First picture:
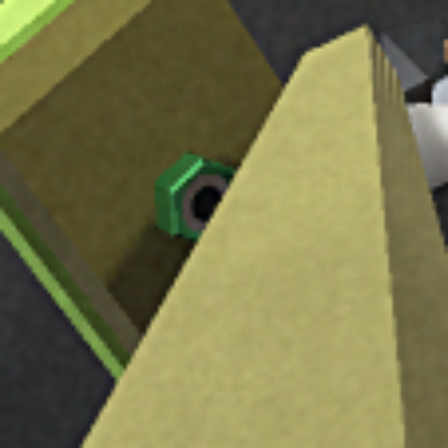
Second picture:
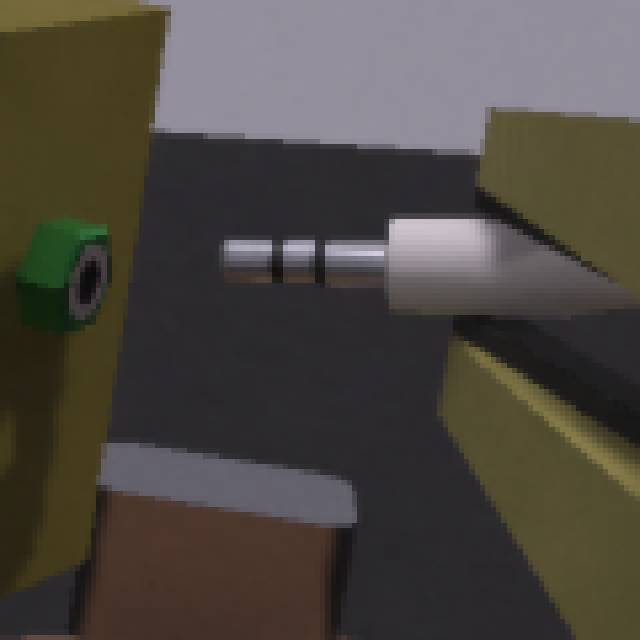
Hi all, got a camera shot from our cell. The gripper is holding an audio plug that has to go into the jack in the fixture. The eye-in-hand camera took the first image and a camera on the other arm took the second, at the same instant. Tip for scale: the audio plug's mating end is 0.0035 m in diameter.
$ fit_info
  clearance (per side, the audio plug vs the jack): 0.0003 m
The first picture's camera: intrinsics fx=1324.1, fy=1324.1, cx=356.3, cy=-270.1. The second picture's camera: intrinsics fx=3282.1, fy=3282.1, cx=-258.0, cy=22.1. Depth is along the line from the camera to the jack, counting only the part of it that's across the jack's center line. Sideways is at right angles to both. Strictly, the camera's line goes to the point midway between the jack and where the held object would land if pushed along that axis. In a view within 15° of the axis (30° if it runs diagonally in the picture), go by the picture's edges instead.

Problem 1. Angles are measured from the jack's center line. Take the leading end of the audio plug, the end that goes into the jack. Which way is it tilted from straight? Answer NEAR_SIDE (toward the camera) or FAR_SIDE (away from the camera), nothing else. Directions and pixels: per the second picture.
NEAR_SIDE
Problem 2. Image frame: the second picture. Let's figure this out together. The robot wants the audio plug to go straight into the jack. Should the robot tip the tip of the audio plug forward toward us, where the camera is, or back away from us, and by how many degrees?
Back away from us, 13 degrees.
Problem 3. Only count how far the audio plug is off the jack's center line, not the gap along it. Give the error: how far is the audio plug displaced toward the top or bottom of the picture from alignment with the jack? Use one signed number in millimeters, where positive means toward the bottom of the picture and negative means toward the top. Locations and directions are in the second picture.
-4.7 mm
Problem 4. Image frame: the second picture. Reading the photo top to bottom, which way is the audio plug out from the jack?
Toward the top
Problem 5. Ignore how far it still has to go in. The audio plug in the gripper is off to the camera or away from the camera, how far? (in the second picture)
Away from the camera, 2.8 mm.
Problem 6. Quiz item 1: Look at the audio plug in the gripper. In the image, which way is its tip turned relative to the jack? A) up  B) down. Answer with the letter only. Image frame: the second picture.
B
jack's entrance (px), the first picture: (206, 203)
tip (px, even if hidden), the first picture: (258, 173)
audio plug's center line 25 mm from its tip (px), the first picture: (410, 148)
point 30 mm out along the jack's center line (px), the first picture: (354, 278)
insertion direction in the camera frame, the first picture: [-0.57, 0.05, 0.82]
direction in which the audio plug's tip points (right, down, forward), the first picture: [-0.64, 0.33, 0.70]
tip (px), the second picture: (223, 259)
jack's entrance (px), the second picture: (88, 282)
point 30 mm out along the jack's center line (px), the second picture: (419, 371)
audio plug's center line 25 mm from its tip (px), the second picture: (530, 269)
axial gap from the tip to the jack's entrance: 1.02 cm
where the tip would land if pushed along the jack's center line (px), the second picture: (115, 231)
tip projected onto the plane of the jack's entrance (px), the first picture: (213, 154)
